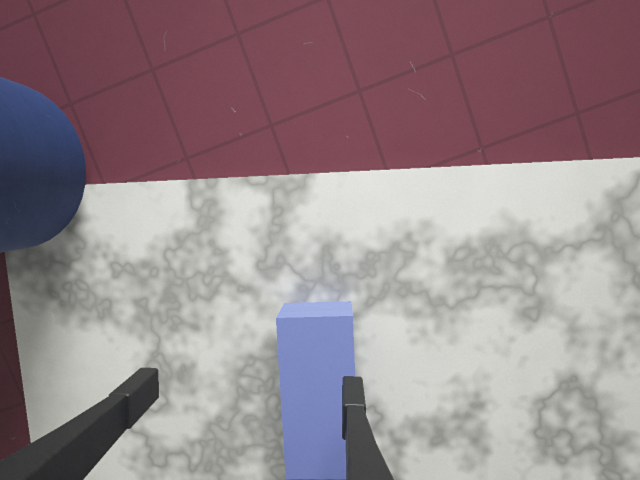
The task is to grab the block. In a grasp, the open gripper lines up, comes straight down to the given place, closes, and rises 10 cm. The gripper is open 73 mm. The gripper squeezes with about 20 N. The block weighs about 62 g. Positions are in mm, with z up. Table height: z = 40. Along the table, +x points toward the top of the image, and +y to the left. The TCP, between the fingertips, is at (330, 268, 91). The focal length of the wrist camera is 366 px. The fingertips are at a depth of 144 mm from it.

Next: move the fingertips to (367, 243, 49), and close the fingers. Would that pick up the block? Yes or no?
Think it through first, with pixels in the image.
Open fingertips: (246, 272) and (393, 276)
Their height above the table: 9 mm
Way in: clear.
Between the pads: nothing. They close 11 mm to the side of it.
Answer: No
